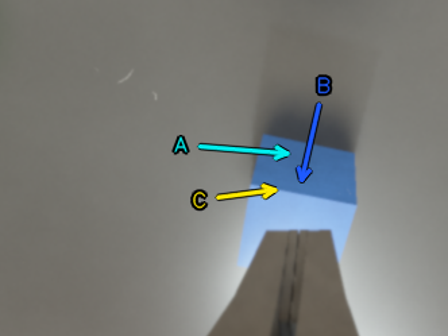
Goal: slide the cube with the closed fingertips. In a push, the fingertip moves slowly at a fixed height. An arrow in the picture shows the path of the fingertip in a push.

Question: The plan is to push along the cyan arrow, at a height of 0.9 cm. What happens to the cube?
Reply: It slides, and turns clockwise by about 35° (seen from above).
